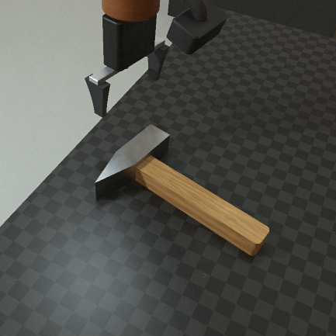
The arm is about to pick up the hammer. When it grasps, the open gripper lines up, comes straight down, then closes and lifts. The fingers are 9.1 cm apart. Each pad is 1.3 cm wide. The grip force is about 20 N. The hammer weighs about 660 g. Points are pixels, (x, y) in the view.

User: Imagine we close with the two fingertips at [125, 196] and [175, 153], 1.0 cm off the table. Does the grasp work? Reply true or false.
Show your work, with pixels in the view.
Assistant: Way in: clear.
The fingers overlap it by 1.2 cm from their tips.
Width at the pads: 2.5 cm
Once gripped, the pads press on it head-on.
Weight: about 660 g
Center of mass: [140, 161], 2.1 cm horizontally from the middle of where it's gripped
The pads can hold that.
Answer: true
